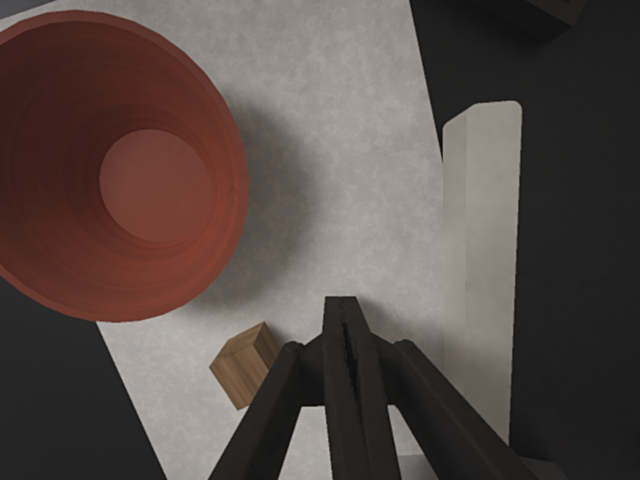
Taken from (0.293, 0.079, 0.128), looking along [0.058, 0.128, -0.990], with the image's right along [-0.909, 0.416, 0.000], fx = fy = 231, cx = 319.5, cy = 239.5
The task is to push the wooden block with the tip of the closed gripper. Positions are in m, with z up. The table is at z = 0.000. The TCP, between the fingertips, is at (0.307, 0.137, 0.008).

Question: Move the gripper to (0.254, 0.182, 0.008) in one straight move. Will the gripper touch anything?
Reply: Yes.

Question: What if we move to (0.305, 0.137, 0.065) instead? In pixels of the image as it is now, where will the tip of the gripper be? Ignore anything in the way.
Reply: (360, 399)

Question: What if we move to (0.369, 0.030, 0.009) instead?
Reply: (142, 182)
